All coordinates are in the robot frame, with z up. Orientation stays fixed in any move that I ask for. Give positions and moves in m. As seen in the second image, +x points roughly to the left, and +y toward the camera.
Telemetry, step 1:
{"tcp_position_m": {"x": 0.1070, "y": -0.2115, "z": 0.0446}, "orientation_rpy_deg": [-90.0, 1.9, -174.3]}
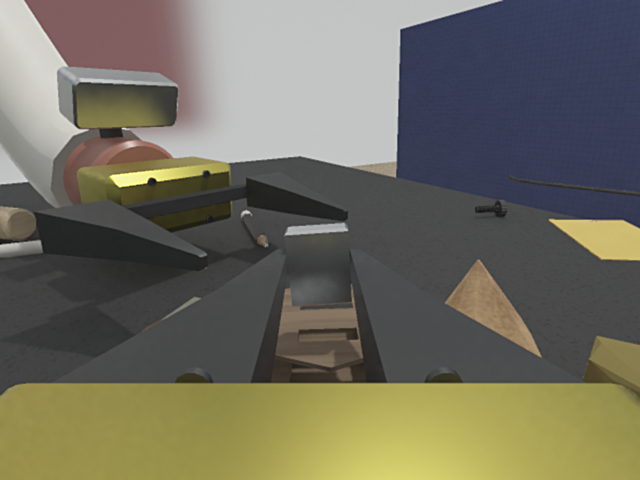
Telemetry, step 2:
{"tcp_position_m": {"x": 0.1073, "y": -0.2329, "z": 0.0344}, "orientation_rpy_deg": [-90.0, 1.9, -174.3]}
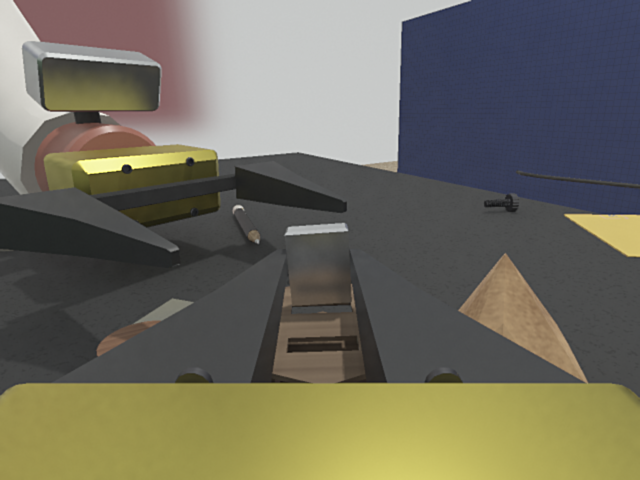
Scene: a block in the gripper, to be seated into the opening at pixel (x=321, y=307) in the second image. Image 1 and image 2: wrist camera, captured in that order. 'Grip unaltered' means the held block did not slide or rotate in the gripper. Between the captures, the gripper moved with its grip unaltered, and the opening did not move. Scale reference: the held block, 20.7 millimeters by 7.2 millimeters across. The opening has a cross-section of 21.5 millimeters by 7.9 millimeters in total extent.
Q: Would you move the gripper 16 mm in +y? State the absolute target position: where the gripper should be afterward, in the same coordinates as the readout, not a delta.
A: {"x": 0.1073, "y": -0.2169, "z": 0.0344}
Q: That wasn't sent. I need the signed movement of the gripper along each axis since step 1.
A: {"x": 0.0003, "y": -0.0214, "z": -0.0102}
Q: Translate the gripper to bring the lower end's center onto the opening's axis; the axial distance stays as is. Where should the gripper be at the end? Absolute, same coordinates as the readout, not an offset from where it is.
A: {"x": 0.1075, "y": -0.2327, "z": 0.0344}
